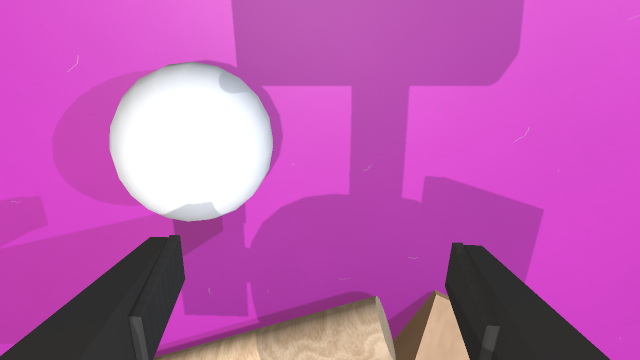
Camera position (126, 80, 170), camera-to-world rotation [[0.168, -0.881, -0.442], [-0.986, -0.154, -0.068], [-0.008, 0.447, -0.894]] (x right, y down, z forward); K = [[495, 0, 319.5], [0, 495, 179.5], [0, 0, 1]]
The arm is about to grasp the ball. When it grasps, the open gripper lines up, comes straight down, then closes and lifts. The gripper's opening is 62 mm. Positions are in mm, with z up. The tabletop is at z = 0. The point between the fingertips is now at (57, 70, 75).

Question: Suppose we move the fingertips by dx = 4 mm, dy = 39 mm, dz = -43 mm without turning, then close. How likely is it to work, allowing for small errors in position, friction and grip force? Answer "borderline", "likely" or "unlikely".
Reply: borderline

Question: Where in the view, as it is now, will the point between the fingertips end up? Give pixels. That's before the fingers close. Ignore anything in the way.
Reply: (193, 147)

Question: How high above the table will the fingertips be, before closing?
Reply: 32 mm
